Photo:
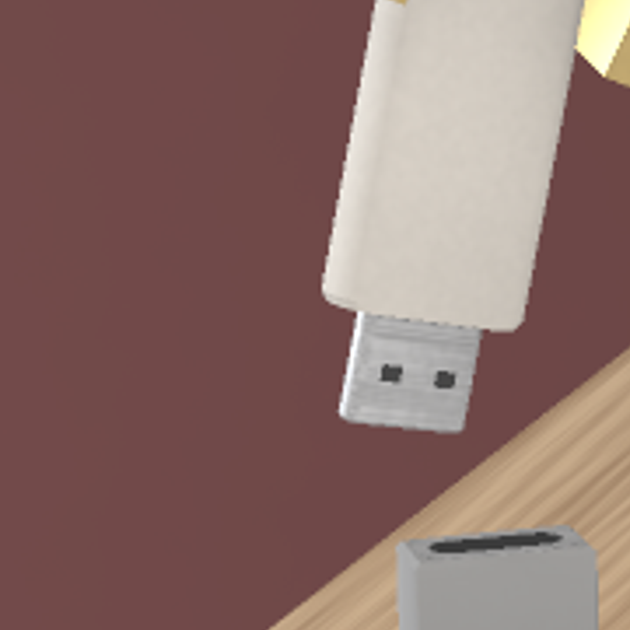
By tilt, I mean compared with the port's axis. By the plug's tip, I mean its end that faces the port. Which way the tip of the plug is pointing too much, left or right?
It points too much to the left.
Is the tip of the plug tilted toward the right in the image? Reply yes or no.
no
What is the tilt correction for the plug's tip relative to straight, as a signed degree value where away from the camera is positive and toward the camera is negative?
+3°
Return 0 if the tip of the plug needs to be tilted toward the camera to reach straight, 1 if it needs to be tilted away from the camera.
1
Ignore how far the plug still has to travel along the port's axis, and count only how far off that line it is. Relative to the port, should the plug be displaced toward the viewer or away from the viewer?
Away from the viewer
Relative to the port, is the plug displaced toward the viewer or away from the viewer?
Toward the viewer
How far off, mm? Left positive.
5.8 mm
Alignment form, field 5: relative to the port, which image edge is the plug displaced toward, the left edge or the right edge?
Left edge
